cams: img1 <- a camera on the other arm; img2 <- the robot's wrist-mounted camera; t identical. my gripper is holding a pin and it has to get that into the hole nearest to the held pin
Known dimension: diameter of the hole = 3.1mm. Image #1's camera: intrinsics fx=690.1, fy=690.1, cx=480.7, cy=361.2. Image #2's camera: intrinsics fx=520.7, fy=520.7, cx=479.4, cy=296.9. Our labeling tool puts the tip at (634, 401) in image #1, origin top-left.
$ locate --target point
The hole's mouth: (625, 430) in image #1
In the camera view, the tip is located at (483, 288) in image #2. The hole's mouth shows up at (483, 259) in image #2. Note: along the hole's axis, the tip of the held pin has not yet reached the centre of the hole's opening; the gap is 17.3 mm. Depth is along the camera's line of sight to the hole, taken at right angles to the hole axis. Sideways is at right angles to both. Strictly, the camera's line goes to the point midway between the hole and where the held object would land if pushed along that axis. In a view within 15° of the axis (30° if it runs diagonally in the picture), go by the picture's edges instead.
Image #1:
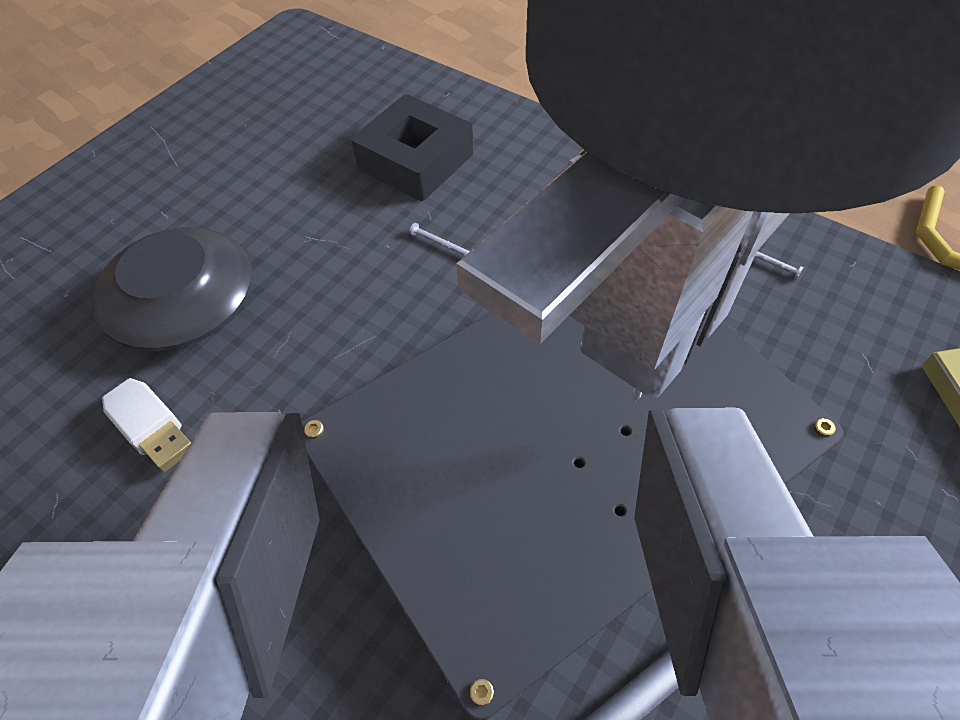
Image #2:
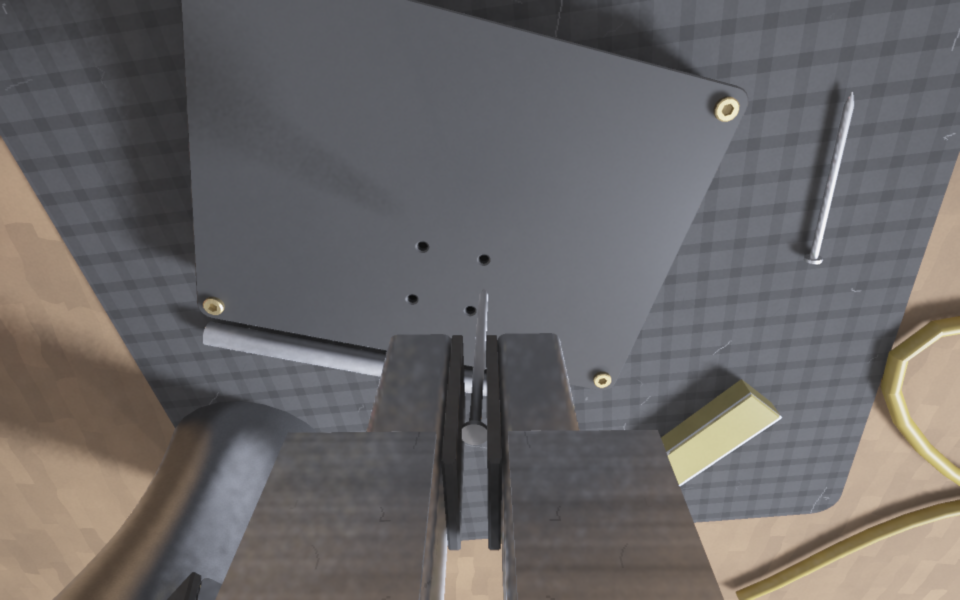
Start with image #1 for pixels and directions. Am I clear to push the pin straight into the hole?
Yes. It's lined up and straight, so slide it straight in.
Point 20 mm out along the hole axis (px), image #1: (636, 397)
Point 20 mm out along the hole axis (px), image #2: (483, 294)
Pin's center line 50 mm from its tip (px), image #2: (474, 426)
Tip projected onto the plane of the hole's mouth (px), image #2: (483, 259)
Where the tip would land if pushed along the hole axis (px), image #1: (625, 430)
